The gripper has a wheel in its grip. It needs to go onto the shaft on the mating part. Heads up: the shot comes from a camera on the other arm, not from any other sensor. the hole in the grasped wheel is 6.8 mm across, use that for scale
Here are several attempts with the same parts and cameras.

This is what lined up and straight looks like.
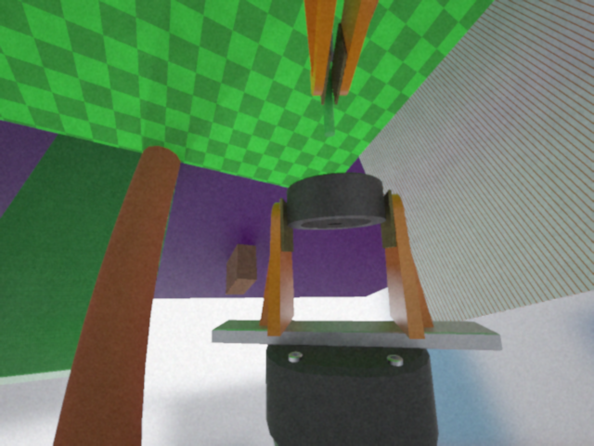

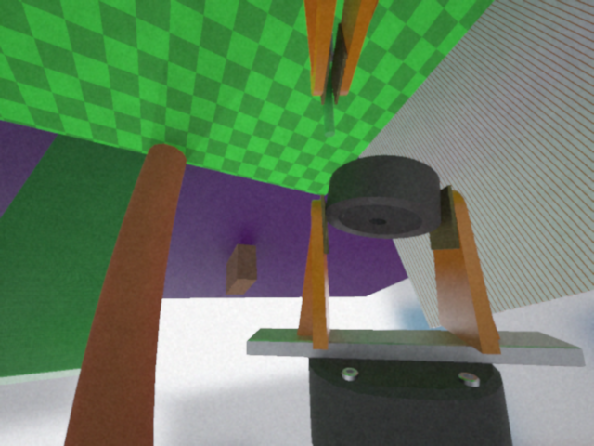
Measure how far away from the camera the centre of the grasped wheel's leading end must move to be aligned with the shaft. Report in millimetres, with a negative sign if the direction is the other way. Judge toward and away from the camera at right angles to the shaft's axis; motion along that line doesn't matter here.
3

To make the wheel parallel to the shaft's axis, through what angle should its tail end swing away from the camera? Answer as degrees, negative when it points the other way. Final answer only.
14

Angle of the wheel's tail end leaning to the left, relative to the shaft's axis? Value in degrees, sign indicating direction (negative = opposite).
9

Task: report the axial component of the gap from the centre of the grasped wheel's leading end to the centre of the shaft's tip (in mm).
30 mm

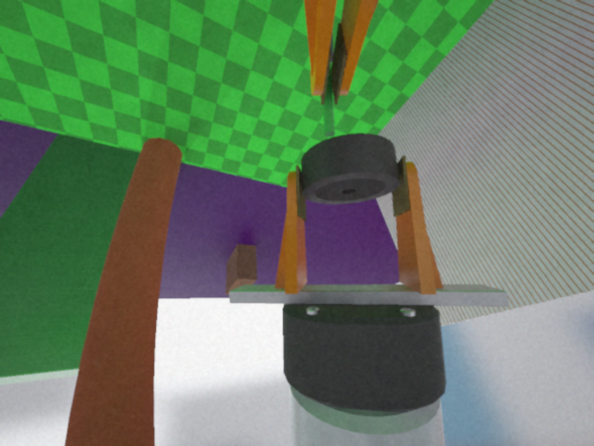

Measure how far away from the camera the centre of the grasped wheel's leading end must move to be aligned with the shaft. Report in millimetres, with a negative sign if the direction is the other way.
-2

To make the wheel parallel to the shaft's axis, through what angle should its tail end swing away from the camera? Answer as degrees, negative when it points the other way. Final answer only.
3

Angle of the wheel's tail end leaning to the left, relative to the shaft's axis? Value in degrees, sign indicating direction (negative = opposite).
-1

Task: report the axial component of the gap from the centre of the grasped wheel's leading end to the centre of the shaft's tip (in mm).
12 mm

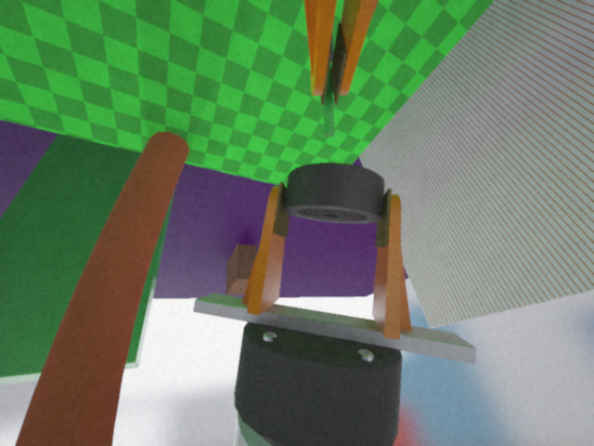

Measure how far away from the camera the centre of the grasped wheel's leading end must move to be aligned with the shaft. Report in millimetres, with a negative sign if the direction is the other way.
1

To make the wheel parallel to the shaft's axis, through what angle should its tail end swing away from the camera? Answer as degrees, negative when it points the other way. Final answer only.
0

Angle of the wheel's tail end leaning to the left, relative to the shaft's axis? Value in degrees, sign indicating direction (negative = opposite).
9

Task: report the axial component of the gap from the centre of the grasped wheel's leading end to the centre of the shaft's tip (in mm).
24 mm

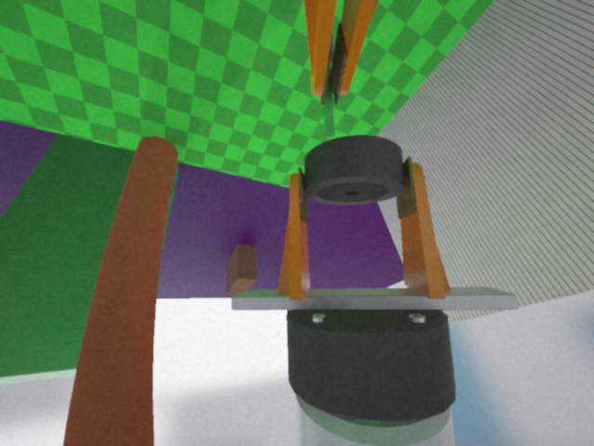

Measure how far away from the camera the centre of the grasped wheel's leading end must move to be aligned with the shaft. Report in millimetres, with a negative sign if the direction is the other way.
0

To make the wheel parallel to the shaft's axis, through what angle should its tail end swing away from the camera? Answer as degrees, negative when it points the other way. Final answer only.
2

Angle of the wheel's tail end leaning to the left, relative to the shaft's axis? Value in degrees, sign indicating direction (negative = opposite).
3

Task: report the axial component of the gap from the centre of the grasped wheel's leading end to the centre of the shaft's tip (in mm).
14 mm

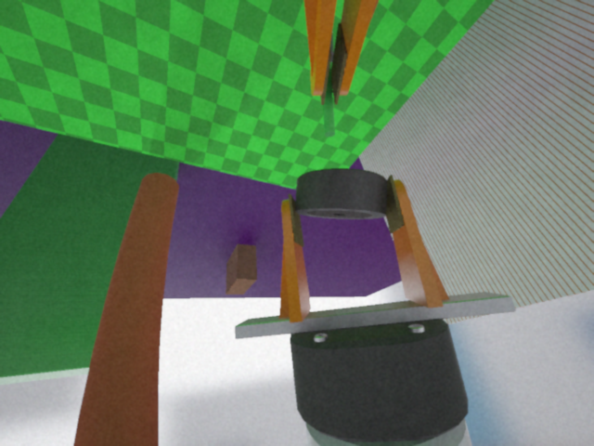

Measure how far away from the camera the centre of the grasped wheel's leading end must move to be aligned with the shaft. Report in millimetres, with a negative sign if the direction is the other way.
-7

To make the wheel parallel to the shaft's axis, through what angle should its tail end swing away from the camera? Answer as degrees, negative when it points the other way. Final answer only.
-3

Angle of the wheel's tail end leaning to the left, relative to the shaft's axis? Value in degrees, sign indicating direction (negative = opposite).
6

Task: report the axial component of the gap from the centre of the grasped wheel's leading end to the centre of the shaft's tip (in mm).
22 mm

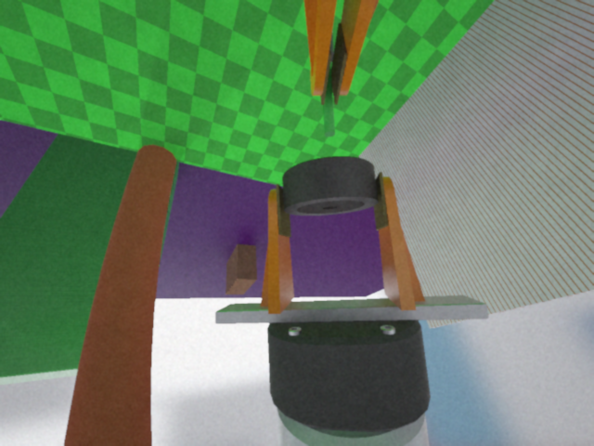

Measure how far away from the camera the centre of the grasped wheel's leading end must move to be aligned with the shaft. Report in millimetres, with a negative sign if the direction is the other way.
-2

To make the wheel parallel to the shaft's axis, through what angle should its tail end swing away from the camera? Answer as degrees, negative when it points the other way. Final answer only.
-1

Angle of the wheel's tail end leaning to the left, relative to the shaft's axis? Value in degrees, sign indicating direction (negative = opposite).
-2

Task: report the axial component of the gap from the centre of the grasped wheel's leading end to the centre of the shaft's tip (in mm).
19 mm

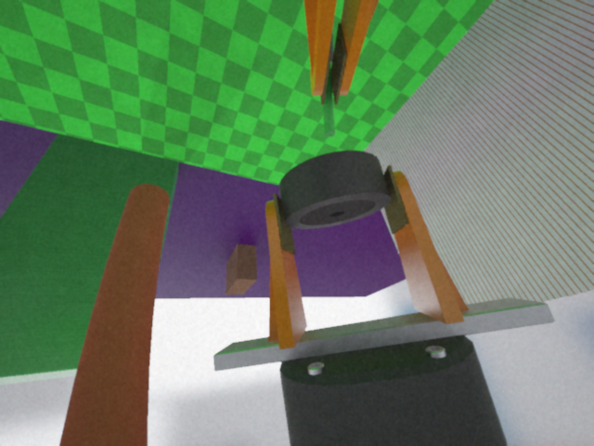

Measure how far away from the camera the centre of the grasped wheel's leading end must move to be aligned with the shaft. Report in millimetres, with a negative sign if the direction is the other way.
8

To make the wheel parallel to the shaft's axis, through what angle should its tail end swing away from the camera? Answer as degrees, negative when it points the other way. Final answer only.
5

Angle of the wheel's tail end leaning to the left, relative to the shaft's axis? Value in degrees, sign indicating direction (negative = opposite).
-9

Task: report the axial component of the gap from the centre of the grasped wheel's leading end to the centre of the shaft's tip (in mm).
25 mm
